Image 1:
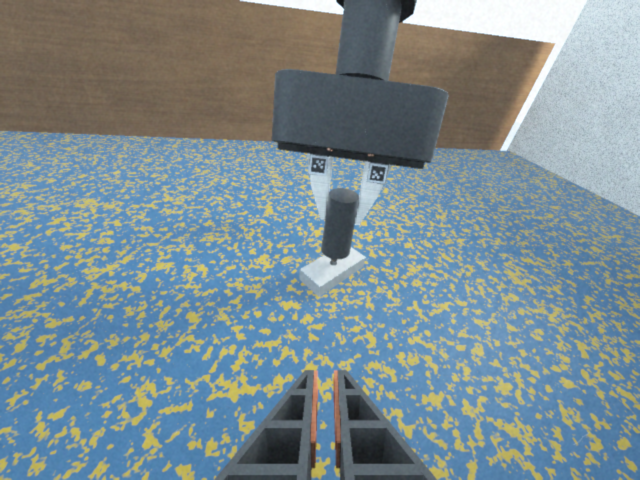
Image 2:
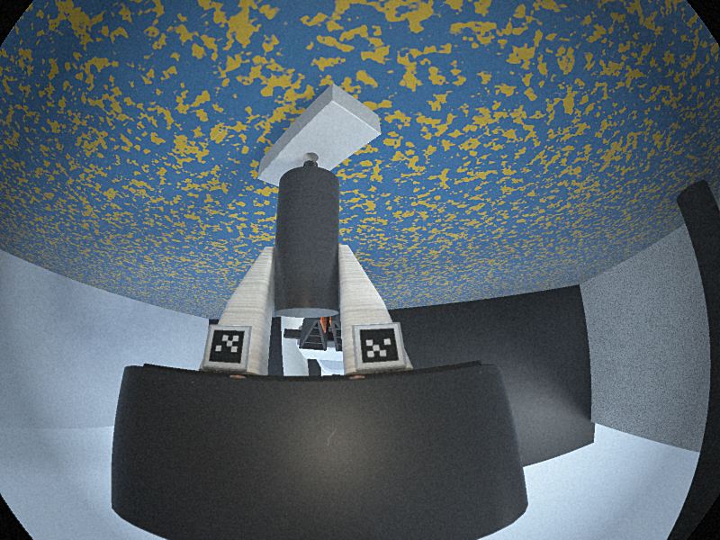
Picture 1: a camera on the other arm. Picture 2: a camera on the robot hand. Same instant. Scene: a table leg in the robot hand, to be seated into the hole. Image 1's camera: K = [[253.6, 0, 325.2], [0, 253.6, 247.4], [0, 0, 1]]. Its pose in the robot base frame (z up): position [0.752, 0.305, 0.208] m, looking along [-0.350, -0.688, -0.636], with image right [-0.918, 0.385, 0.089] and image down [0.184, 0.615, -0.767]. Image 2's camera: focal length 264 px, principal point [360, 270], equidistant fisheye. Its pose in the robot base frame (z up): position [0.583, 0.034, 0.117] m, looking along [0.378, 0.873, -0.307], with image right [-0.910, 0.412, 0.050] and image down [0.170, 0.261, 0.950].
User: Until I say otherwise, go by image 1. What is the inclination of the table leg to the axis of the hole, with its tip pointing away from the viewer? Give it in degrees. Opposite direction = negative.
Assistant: 0

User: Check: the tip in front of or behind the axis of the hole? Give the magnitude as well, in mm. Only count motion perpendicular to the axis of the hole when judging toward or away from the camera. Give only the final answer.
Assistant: 0 mm

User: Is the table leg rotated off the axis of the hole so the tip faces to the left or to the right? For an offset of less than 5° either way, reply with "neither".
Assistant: neither

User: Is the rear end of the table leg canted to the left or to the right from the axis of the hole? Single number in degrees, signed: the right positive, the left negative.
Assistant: 0

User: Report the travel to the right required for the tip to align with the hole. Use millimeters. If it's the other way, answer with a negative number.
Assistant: 0

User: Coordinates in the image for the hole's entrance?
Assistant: [333, 262]

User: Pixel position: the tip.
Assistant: [334, 259]

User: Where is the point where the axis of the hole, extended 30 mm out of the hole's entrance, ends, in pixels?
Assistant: [336, 241]

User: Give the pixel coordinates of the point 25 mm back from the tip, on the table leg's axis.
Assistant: [336, 241]

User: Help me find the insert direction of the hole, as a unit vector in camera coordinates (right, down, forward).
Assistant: [-0.09, 0.77, 0.64]

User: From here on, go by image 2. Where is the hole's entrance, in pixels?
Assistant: [310, 157]

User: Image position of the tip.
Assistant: [310, 164]

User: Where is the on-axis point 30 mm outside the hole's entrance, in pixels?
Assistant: [307, 202]

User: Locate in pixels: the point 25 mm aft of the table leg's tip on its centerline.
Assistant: [308, 202]

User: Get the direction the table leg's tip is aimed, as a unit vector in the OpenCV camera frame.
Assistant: [-0.05, -0.95, 0.30]

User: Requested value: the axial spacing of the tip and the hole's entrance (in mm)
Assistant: 5

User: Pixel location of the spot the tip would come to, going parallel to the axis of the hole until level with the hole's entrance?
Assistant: [311, 157]

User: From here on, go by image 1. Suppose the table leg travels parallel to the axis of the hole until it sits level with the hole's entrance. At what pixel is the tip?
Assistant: [333, 263]
